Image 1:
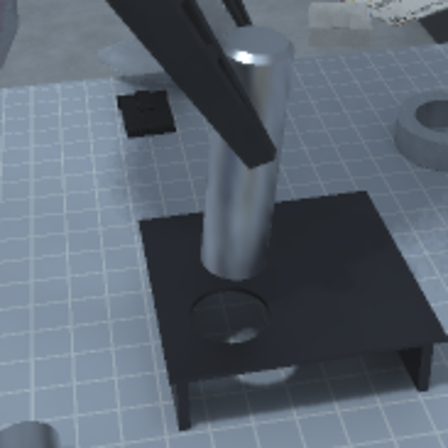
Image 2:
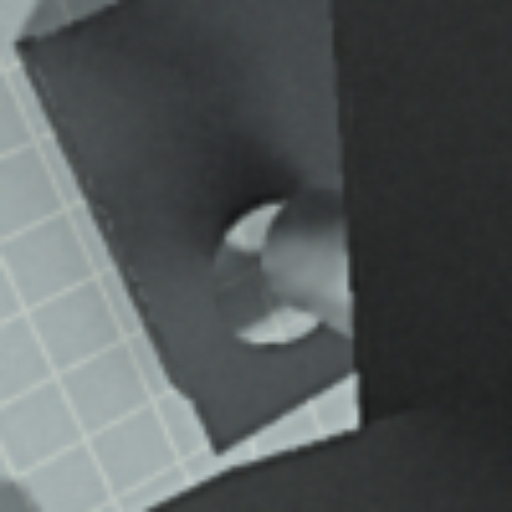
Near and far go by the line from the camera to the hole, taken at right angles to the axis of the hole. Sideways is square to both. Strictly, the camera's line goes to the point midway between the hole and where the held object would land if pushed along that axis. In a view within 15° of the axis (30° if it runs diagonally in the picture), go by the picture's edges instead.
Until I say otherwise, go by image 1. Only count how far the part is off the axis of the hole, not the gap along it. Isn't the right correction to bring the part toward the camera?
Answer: Yes
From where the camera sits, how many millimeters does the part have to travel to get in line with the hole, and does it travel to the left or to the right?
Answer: 1.2 mm, to the left
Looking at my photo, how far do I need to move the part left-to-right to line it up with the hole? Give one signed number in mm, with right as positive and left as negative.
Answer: -1.2 mm
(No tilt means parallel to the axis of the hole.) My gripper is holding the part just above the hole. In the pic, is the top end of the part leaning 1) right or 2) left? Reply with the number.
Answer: 1
